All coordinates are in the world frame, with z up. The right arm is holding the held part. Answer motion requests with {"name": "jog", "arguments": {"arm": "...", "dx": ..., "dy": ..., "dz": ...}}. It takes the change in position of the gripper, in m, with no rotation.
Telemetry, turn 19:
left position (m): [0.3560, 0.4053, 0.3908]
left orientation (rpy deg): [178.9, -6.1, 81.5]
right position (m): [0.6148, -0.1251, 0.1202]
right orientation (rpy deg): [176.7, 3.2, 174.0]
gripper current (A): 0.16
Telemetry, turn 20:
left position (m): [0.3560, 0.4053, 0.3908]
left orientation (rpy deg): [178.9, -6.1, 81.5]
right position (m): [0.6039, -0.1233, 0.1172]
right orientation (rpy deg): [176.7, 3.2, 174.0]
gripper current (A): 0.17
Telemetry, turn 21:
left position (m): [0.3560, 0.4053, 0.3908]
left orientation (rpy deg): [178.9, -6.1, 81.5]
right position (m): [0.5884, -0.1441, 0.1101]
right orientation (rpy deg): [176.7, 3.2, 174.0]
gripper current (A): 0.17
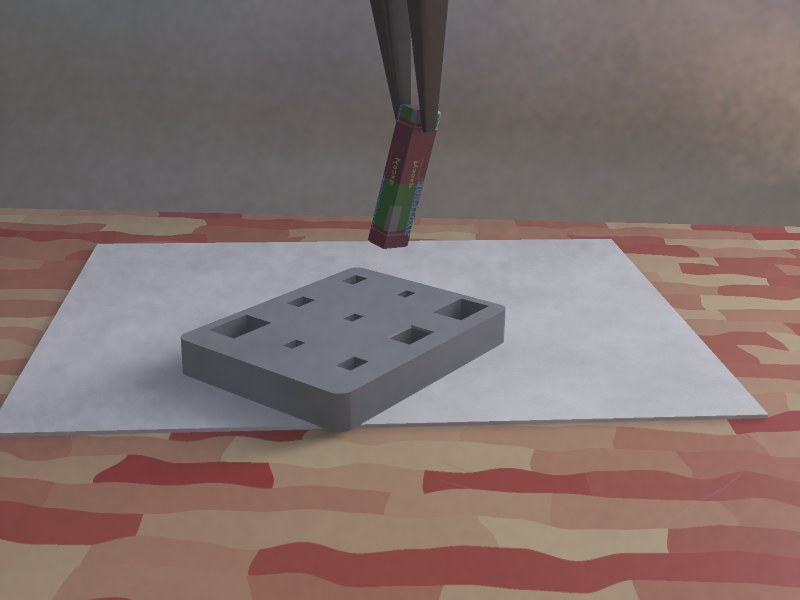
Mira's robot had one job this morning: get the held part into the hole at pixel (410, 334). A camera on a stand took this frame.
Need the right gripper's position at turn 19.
[0.6148, -0.1251, 0.1202]
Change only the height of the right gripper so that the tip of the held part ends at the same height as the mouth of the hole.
{"name": "jog", "arguments": {"arm": "right", "dx": 0.0000, "dy": 0.0000, "dz": -0.0390}}
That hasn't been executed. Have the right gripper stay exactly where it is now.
{"name": "jog", "arguments": {"arm": "right", "dx": 0.0000, "dy": 0.0000, "dz": 0.0000}}
